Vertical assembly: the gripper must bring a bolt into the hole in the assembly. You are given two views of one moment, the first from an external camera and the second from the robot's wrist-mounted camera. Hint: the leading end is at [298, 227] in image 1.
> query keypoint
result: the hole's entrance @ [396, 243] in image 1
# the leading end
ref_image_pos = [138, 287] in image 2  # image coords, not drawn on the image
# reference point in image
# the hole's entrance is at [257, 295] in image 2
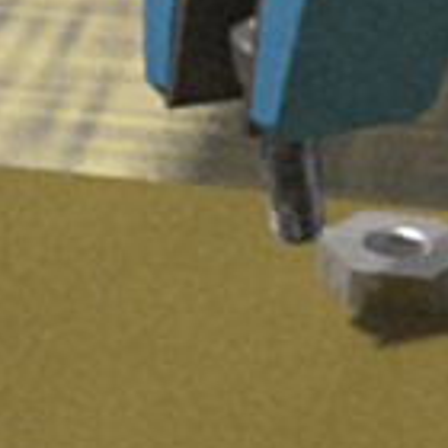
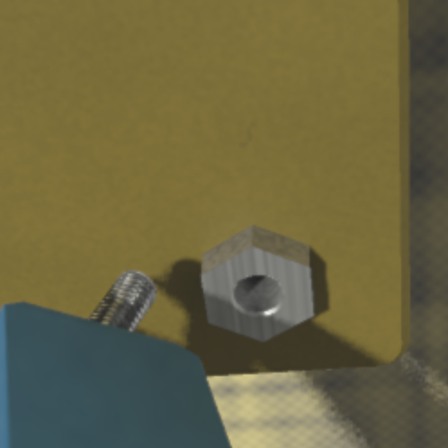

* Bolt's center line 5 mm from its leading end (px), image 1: [292, 175]
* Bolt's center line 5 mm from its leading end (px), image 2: [114, 319]
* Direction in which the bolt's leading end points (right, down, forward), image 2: [0.42, -0.67, 0.61]
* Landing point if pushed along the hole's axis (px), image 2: [142, 251]
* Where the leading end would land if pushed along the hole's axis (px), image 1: [295, 293]
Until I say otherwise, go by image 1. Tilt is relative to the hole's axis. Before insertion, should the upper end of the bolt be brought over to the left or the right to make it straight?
right
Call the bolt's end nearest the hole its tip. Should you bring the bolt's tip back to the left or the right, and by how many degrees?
The left, 7°
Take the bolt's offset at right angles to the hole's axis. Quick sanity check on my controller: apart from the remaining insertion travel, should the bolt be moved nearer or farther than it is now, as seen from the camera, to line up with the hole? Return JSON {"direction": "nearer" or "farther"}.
{"direction": "farther"}
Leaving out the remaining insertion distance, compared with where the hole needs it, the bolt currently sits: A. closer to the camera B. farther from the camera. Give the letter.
A
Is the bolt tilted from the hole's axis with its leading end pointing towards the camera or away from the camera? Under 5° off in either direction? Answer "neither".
Away
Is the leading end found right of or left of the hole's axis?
Left
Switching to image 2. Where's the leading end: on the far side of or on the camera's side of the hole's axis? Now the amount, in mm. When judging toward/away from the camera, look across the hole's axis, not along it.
Camera's side, 4.3 mm
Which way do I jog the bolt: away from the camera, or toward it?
away
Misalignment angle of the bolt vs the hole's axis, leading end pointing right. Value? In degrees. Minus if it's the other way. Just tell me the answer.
19
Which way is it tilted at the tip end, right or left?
right
